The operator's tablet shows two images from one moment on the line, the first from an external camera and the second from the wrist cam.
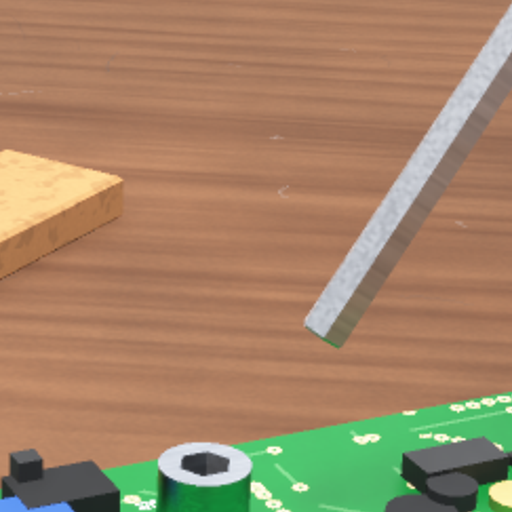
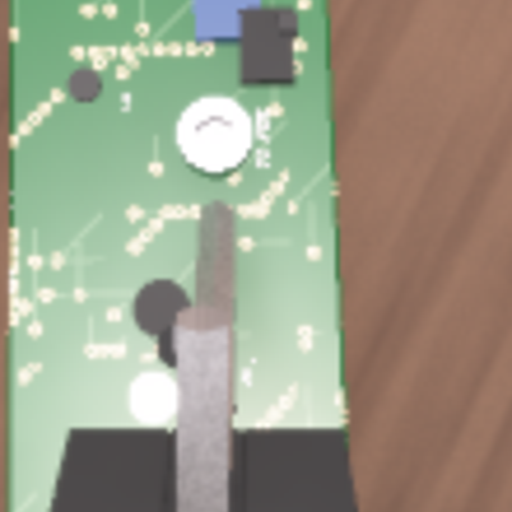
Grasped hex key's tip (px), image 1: [320, 336]
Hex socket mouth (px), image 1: [205, 463]
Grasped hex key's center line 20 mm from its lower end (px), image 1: [431, 168]
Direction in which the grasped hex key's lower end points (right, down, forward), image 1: [-0.55, 0.83, 0.05]
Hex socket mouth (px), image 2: [215, 133]
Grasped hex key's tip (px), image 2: [217, 217]
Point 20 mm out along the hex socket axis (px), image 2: [212, 102]
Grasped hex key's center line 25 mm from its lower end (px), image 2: [213, 316]
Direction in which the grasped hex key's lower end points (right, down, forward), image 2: [0.00, -0.27, 0.96]
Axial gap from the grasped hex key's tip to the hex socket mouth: 11.7 mm
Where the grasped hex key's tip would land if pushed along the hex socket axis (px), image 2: [219, 230]
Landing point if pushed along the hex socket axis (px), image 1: [313, 441]
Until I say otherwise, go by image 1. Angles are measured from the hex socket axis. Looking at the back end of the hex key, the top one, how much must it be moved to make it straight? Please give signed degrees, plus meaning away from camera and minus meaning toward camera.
-17°
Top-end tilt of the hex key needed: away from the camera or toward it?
The top end needs tilting 17° toward the camera.
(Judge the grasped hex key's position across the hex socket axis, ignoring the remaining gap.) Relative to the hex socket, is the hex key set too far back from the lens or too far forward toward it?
Too far back from the lens, 6.2 mm.
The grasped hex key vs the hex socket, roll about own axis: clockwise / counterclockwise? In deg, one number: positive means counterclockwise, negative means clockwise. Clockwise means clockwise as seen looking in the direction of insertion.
-2
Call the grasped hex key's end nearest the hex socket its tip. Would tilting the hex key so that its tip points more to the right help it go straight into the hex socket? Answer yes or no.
yes
